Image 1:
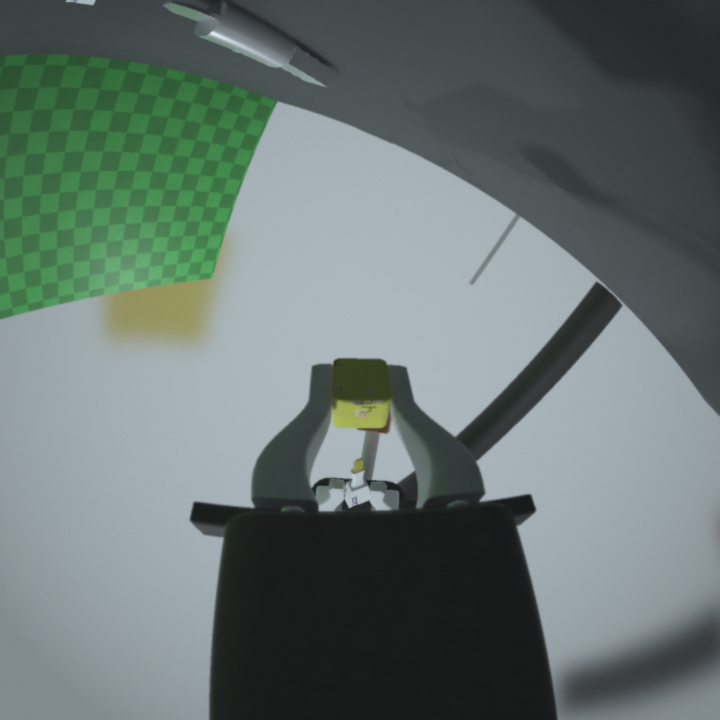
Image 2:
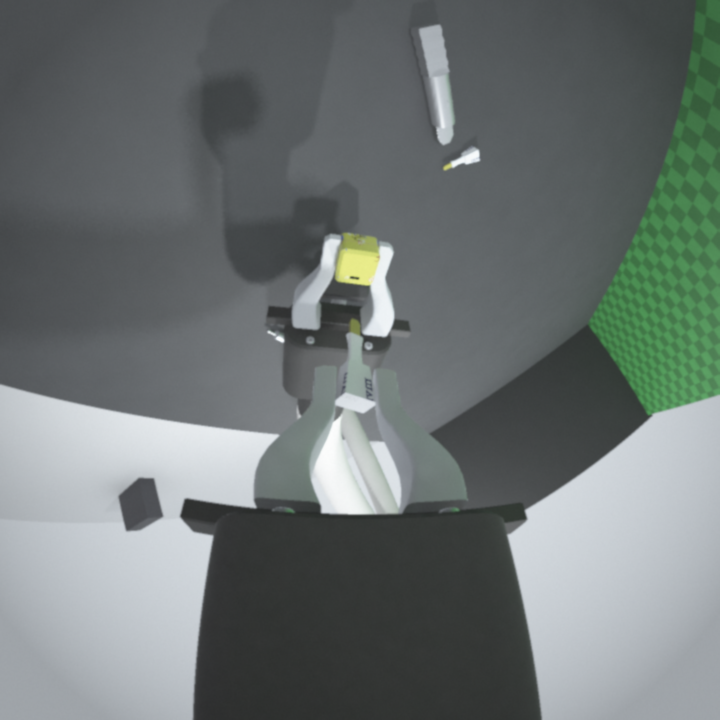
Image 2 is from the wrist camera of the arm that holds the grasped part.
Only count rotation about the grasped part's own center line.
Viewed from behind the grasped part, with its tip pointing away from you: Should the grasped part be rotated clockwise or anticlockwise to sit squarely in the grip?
Anticlockwise

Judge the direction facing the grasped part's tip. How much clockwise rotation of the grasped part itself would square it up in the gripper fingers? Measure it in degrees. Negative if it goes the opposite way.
27

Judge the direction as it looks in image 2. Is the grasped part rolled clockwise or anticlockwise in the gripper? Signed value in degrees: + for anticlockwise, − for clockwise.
-27
